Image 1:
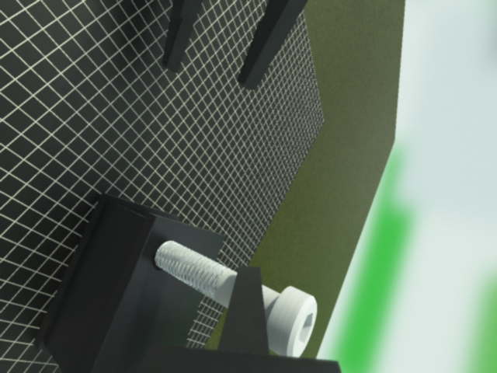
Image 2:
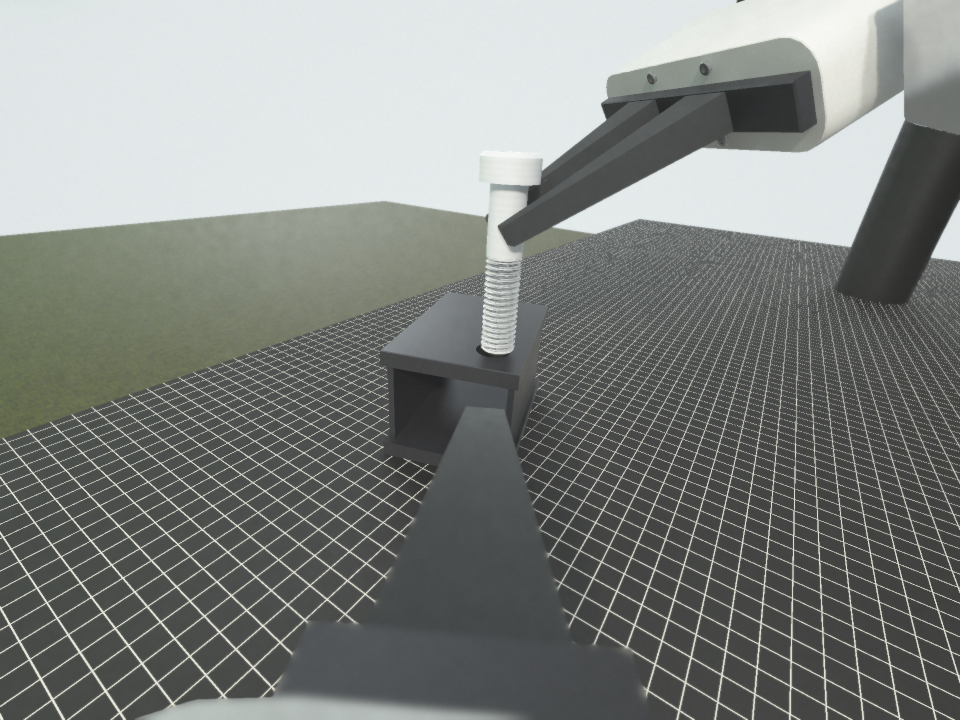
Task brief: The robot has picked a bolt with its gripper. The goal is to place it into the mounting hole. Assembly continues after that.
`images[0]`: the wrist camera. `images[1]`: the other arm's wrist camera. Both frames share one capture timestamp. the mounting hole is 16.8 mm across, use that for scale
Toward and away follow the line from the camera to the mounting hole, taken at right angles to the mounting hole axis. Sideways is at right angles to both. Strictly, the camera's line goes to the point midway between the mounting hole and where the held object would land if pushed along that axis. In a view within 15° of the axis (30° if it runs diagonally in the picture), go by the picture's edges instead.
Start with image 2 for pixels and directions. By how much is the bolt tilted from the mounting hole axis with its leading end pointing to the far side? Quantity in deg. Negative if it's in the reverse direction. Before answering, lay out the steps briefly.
Leading end at [497, 347]
50 mm back along its center line: [505, 240]
If it were straight, that would be at [506, 240]
The difference has a component of 0.1 px to the near side
At about 0.46 px/mm, that's 0.1 / 0.46 = 0.2 mm
Its rear end leans asin(0.2 / 50) = 0° that way
=> 0
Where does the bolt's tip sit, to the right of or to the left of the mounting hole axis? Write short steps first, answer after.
Leading end at [497, 347], mounting hole at [493, 350]
Gap along the axis ≈ 2.5 mm
Pushed straight in, it lands at [497, 352]
Its miss has a component of 4.1 px right
Scale that way ≈ 2.1 px/mm
Offset = 4.1 / 2.1 = 2.0 mm
=> Right
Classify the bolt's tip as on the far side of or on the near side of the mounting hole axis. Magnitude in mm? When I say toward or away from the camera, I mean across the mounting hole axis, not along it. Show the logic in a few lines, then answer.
Image 2: leading end at [497, 347], mounting hole at [493, 350]
Image 1: leading end at [166, 253], mounting hole at [165, 256]
Let g be the gap along the axis, d the offset away from image 2's camera, and s the offset to the right in image 2
s ≈ 1.9 mm
In image 2 it looks 1.2 mm out along the axis: 0.91 g + 0.42 d = 1.2
In image 1 it looks -1.5 mm across the axis (down is positive): 0.89 d + 0.45 s = -1.5
Solving: g = 2.5 mm, d = -2.6 mm
=> Near side, 2.6 mm
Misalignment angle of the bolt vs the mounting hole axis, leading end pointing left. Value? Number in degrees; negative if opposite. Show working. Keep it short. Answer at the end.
Leading end at [497, 347]
50 mm back along its center line: [505, 240]
If it were straight, that would be at [506, 240]
The difference has a component of 1.2 px left
At about 2.36 px/mm, that's 1.2 / 2.36 = 0.5 mm
Its rear end leans asin(0.5 / 50) = 1° that way, so its leading end points right
=> -1
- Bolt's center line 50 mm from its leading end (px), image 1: [236, 291]
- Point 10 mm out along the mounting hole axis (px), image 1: [176, 263]
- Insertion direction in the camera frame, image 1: [-0.80, -0.21, 0.56]
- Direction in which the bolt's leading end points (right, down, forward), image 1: [-0.81, -0.21, 0.55]
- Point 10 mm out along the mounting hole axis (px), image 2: [494, 330]
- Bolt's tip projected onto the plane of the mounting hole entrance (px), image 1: [163, 252]
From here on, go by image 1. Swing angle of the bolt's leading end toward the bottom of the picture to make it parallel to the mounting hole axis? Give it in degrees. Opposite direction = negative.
-1
